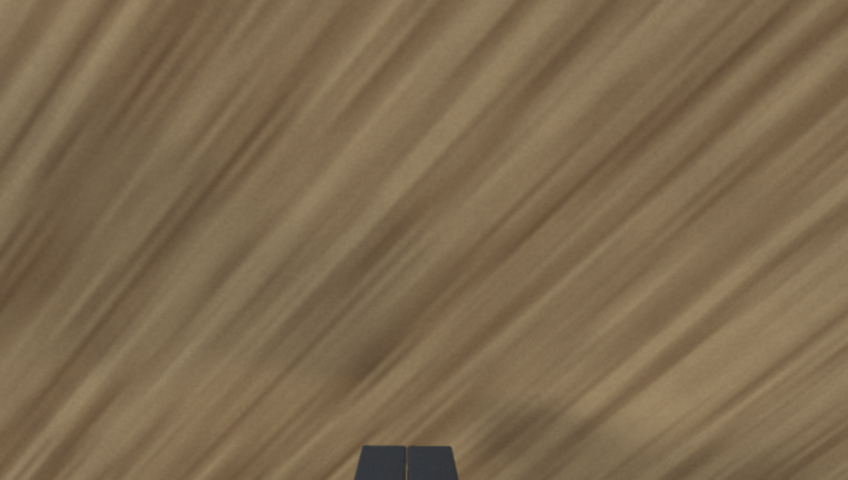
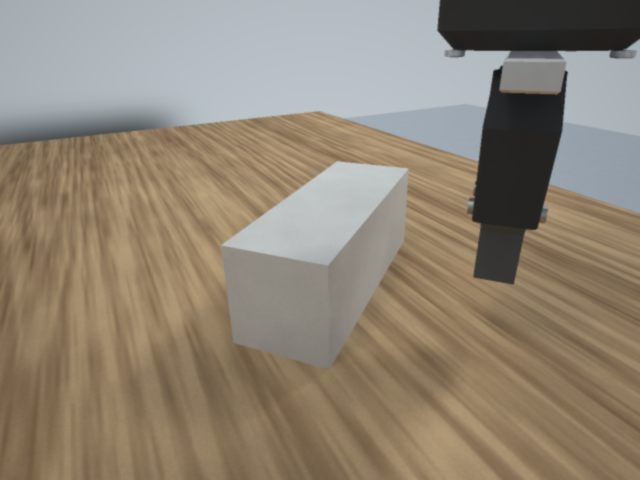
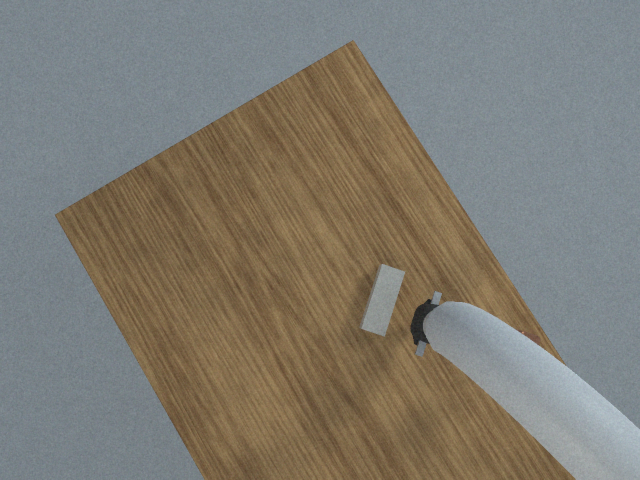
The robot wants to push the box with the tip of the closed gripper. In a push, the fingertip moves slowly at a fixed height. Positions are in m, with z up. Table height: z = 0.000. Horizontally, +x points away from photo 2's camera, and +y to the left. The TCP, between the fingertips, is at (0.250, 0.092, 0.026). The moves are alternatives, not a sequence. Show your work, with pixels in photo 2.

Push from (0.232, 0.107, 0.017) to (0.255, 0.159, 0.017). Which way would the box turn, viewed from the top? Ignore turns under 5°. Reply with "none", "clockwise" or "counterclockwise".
Center of mass: (334, 242)
Path: (462, 325) to (293, 288)
Looking along the push, its line passes 0.035 m left of the center of mass.
Pushing on the left turns it clockwise.
Answer: clockwise

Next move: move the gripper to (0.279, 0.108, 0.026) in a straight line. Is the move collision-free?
Path of the gripper's tip: (494, 269) to (426, 233)
Height above the table: 0.026 m to 0.026 m
Nothing is in the way.
Answer: Yes

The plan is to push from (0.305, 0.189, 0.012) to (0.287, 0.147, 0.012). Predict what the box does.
Center of mass: (334, 242)
Path: (235, 240) to (327, 257)
The line of the push goes through the center of mass.
That leaves almost no lever to turn it.
Answer: It slides along with almost no turn.

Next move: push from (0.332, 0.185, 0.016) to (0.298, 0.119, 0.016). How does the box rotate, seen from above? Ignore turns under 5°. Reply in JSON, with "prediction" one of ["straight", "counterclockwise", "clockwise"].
Center of mass: (334, 242)
Path: (251, 210) to (390, 236)
Looking along the push, its line passes 0.022 m left of the center of mass.
Pushing on the left turns it clockwise.
Answer: {"prediction": "clockwise"}

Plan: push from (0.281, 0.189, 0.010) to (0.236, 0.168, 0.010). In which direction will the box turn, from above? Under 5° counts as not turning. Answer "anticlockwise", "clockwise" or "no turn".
Center of mass: (334, 242)
Path: (225, 271) to (263, 340)
Looking along the push, its line passes 0.043 m right of the center of mass.
Pushing on the right turns it counterclockwise.
Answer: anticlockwise

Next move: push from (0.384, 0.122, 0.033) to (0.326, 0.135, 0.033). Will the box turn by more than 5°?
Center of mass: (334, 242)
Path: (365, 148) to (350, 179)
Looking along the push, its line passes 0.001 m left of the center of mass.
That leaves almost no lever to turn it.
Answer: No.
